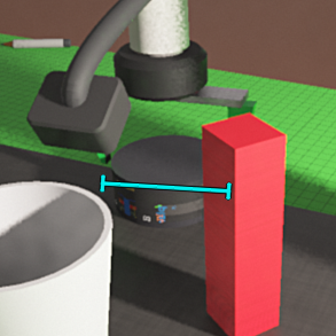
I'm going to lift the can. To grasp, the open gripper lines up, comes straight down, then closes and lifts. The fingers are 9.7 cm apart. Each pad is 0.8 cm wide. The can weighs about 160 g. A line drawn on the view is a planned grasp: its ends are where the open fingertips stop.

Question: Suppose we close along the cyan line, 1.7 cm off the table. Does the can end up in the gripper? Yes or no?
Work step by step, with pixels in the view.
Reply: Open fingertips: (102, 183) and (228, 191)
Way in: clear.
The fingers overlap it by 1.8 cm from their tips.
Width at the pads: 8.2 cm
Once gripped, the pads press on it about 15° from head-on.
Weight: about 160 g
Center of mass: (168, 178), 1.2 cm horizontally from the middle of where it's gripped
The pads can hold that.
Answer: Yes
